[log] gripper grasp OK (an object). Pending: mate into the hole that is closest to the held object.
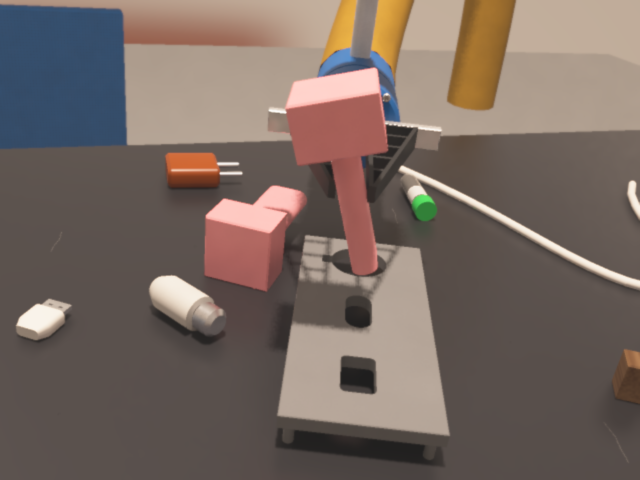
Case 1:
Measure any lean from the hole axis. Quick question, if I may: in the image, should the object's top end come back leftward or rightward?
It should come back 17° rightward.

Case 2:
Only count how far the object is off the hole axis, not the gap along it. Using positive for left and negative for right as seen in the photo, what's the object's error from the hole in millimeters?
+1 mm
